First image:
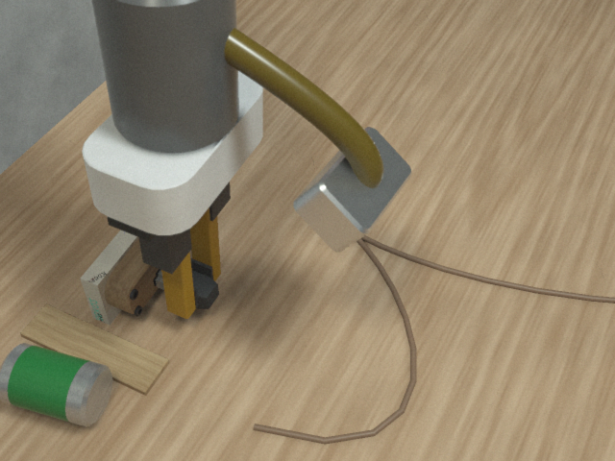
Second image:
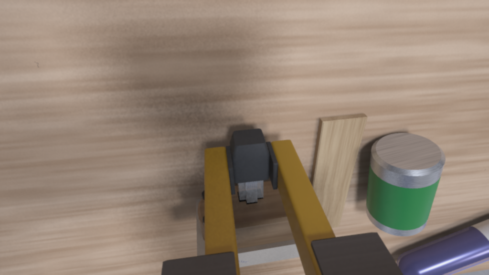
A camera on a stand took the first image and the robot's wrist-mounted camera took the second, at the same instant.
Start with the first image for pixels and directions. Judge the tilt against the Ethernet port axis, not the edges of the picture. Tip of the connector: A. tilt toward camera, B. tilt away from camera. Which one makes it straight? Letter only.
A

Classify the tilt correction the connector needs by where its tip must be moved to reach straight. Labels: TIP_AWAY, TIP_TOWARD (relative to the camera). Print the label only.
TIP_TOWARD
